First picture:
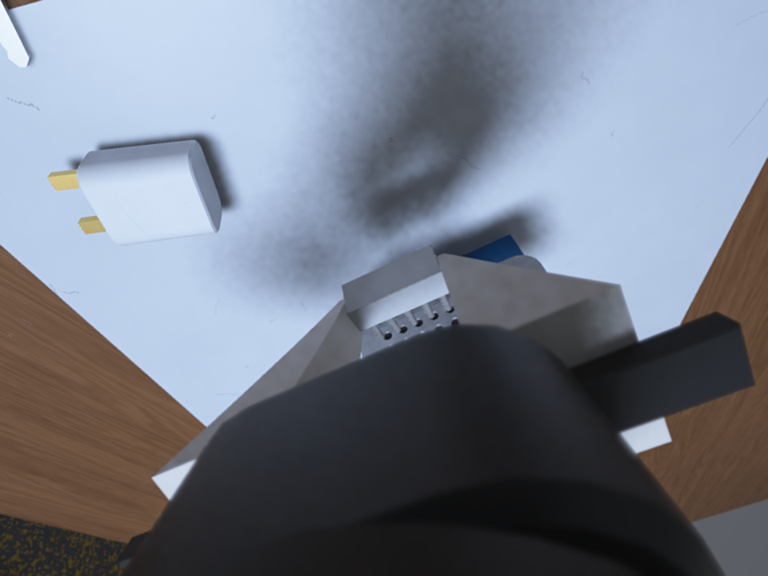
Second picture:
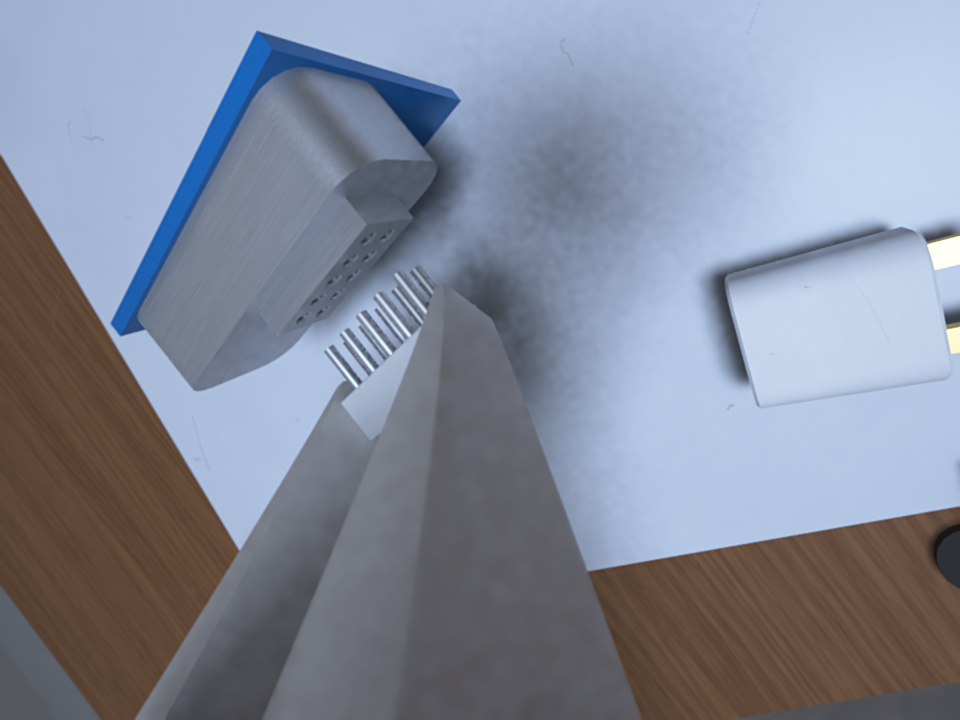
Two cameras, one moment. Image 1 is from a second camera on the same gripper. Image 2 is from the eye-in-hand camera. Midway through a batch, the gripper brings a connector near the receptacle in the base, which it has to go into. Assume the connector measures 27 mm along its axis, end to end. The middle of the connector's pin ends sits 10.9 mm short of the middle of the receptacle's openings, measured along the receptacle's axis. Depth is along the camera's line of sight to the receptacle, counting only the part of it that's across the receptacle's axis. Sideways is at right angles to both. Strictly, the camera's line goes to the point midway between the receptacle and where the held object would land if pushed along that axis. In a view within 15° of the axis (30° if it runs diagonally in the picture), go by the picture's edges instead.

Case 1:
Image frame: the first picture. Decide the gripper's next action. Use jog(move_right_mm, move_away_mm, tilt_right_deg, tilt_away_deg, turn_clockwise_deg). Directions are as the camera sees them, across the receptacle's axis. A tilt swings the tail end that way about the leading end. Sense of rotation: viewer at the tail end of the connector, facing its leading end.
jog(0.1, -0.1, 0, 0, 0)
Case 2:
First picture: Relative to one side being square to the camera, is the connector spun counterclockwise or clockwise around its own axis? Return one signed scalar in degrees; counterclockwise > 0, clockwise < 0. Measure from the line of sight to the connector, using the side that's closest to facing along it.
-11
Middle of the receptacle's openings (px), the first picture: (420, 329)
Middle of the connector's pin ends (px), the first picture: (412, 315)
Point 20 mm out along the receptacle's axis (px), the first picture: (404, 304)
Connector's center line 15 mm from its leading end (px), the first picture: (399, 296)
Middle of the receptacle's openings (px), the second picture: (343, 278)
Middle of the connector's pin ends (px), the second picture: (370, 310)
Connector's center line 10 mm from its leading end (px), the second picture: (393, 340)
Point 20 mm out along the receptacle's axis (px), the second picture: (391, 337)
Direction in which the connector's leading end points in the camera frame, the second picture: [-0.62, -0.78, 0.02]
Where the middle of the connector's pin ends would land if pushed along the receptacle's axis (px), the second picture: (344, 278)
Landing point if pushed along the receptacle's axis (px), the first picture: (420, 328)
